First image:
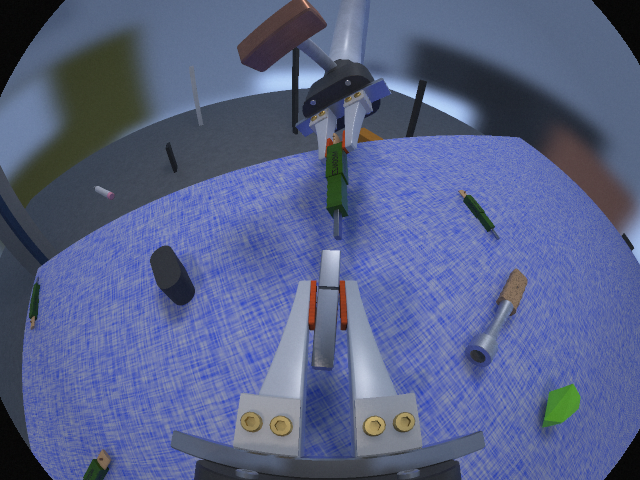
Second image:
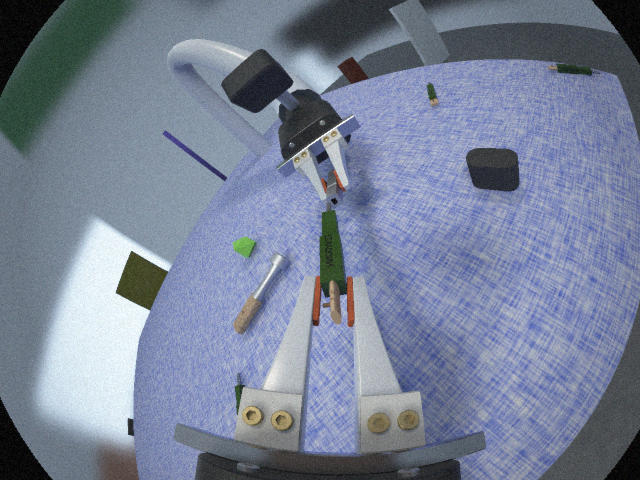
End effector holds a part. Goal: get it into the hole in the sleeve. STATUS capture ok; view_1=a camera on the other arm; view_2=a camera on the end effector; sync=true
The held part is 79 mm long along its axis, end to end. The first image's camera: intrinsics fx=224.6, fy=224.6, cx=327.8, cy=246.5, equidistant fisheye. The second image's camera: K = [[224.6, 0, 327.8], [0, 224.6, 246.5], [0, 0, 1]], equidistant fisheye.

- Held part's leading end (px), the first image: (337, 238)
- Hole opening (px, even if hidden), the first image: (331, 255)
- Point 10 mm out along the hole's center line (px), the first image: (333, 235)
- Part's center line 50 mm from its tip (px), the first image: (337, 165)
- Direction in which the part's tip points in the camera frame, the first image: [-0.02, 0.86, -0.51]
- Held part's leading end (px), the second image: (328, 205)
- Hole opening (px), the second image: (334, 201)
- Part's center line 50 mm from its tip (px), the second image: (332, 261)
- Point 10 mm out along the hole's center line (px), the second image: (334, 209)
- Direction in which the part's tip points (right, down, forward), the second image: [-0.03, -0.65, 0.76]
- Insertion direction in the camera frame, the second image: [0.03, -0.65, 0.76]
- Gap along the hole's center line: 7 mm
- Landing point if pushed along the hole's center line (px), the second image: (329, 199)
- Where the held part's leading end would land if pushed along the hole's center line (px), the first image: (336, 252)
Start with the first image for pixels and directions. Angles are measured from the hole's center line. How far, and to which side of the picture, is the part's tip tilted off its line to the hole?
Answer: 3° to the right
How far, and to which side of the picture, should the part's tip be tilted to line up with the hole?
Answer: 3° to the left
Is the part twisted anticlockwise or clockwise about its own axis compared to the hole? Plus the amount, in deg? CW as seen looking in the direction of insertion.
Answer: Can't tell exactly from this view: probably between 53° clockwise and 14° clockwise. I'd look again from closer, or from another side.
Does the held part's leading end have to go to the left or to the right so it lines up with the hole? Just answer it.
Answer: Left
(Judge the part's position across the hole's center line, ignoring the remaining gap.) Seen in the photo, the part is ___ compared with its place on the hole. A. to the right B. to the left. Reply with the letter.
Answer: A
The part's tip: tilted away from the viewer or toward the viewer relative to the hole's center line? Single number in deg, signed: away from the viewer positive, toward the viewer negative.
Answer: -2
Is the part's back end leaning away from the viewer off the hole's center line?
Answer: Yes
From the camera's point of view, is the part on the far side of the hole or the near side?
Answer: The near side
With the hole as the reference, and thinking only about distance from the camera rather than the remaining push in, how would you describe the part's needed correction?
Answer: Further from the camera
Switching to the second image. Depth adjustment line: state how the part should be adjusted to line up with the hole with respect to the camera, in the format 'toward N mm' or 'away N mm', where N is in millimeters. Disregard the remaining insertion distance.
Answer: away 1 mm
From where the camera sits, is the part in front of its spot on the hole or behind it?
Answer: in front
